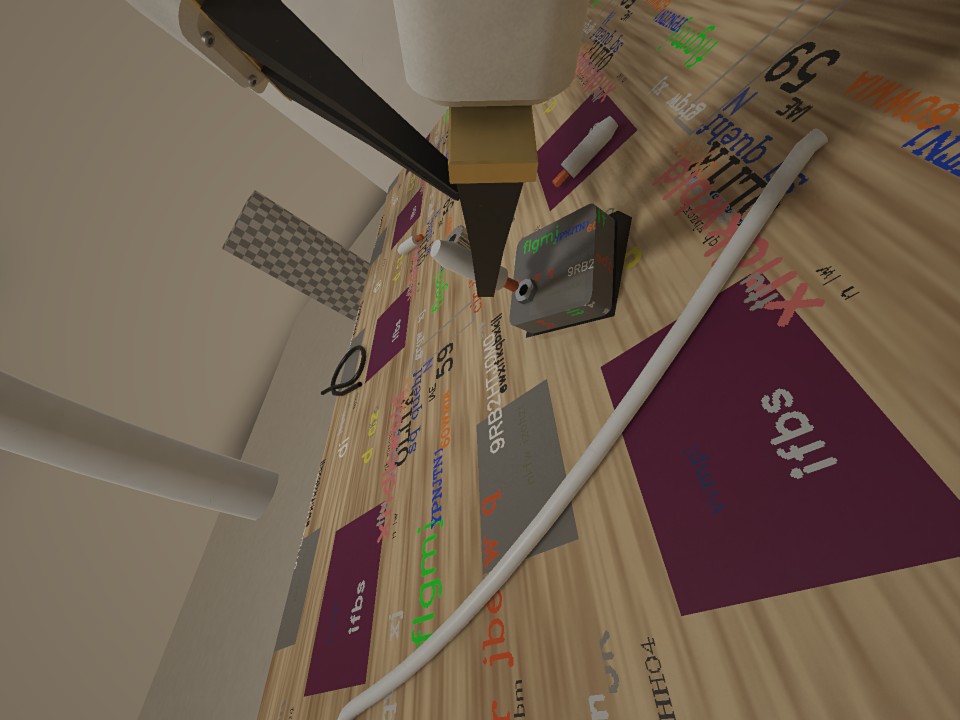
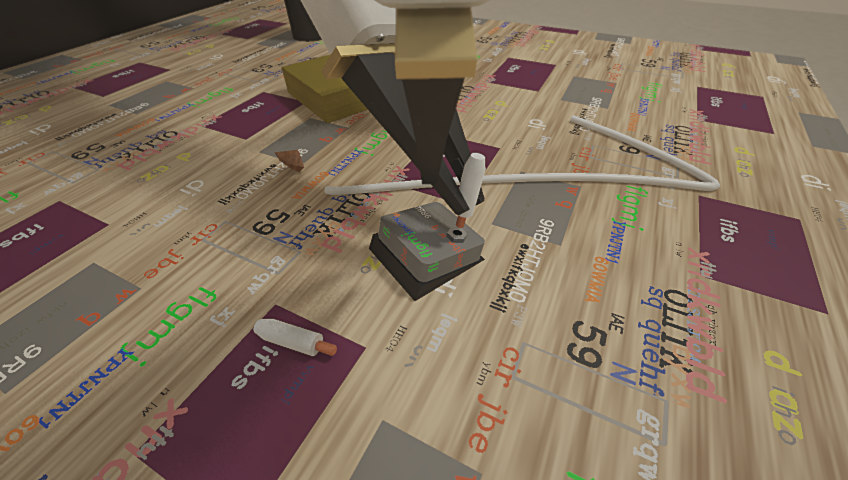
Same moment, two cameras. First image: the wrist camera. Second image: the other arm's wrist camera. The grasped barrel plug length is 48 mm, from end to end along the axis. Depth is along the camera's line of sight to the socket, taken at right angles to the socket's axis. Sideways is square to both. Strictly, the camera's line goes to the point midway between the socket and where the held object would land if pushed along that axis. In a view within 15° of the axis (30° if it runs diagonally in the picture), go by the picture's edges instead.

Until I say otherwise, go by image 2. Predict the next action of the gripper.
It's lined up and straight, so push it straight in.
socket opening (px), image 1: (523, 289)
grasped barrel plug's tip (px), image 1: (516, 287)
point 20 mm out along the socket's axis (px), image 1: (493, 275)
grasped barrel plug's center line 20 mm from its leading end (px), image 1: (485, 272)
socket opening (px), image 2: (457, 232)
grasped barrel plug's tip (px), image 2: (459, 226)
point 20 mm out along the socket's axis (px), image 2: (464, 206)
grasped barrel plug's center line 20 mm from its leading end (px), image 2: (466, 199)
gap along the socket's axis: 5.1 mm
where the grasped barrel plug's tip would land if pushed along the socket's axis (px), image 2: (457, 232)
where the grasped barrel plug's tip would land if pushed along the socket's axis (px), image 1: (523, 290)
